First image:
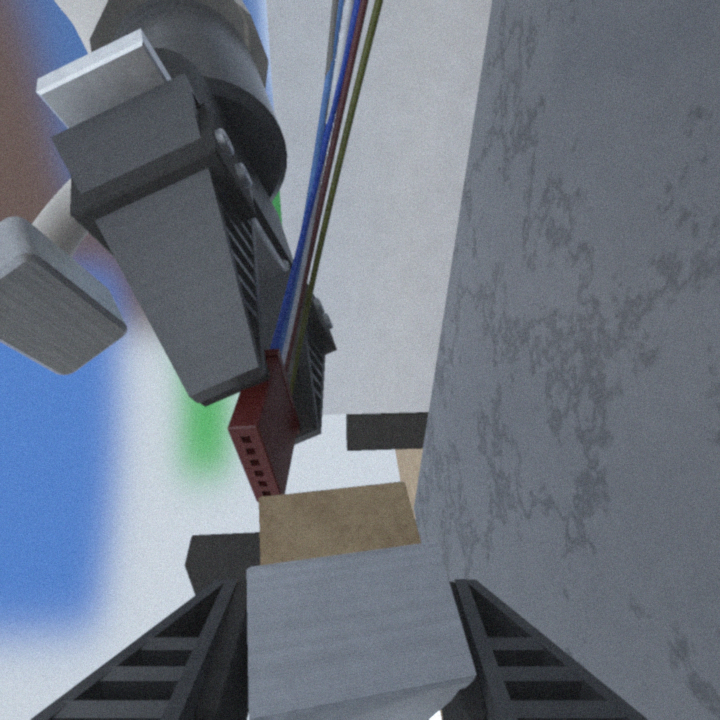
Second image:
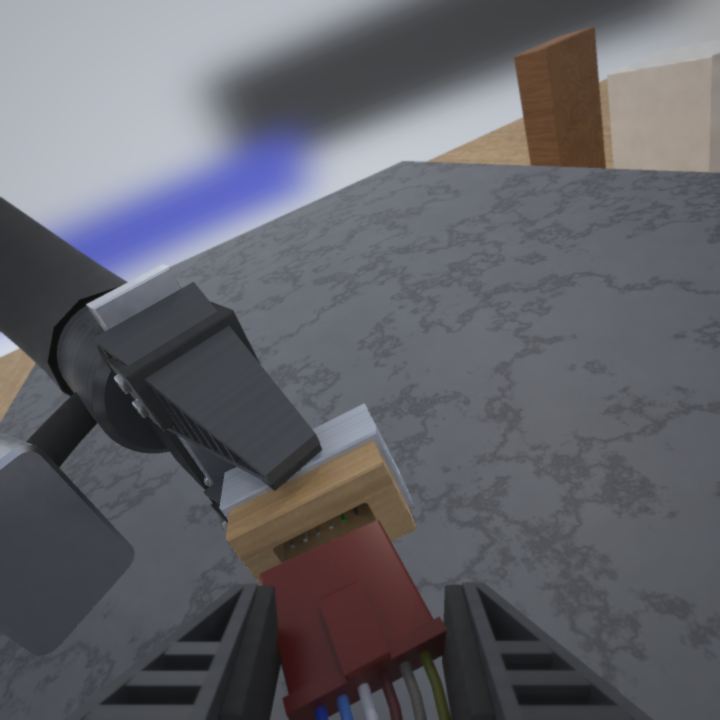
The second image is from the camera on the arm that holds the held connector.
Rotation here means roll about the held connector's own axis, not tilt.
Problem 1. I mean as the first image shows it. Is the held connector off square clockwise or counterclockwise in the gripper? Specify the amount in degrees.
8.8 degrees clockwise

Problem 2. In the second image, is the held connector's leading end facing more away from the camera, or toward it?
away

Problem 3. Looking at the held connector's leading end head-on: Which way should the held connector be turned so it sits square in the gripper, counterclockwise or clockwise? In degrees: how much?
8.8 degrees counterclockwise

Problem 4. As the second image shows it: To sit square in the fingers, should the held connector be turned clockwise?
yes
